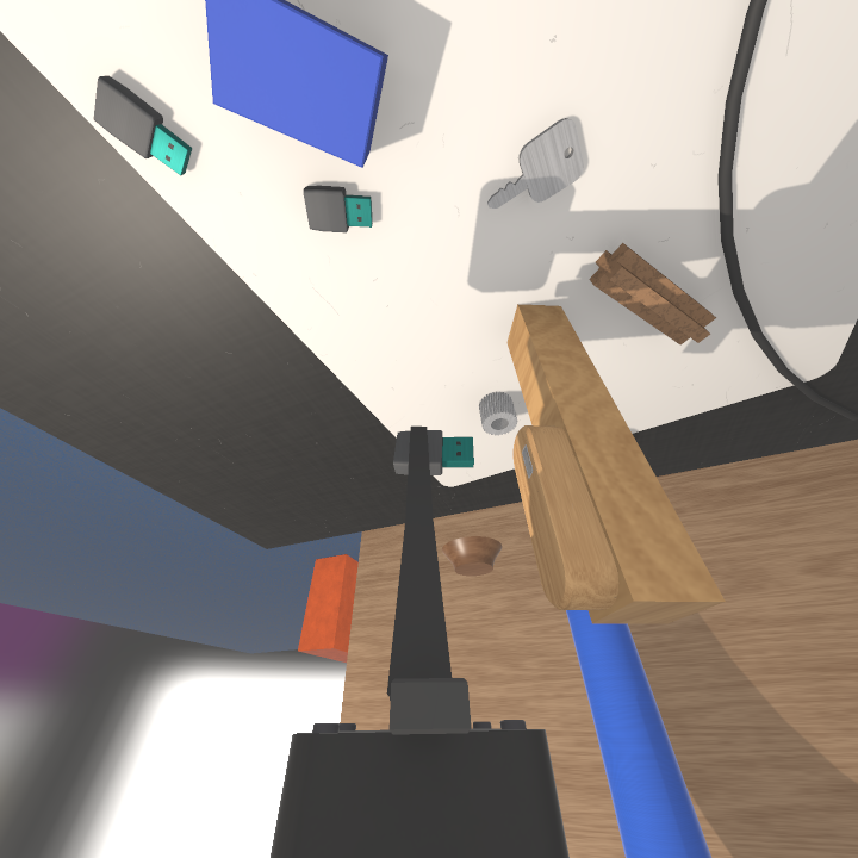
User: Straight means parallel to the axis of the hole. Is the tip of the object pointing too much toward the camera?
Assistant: Yes

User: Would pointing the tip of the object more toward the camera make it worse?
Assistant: Yes

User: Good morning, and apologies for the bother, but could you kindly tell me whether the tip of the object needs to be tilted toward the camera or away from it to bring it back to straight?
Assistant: Away

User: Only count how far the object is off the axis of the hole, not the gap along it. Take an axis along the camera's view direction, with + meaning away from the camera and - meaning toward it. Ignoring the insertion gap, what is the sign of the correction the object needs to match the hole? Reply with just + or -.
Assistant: +

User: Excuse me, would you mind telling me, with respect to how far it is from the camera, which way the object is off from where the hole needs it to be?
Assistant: Too near the camera

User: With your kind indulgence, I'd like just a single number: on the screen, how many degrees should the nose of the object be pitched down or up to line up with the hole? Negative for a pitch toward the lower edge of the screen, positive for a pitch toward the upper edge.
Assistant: -2°

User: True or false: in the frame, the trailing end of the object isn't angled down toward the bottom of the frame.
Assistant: False

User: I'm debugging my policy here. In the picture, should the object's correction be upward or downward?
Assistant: Downward
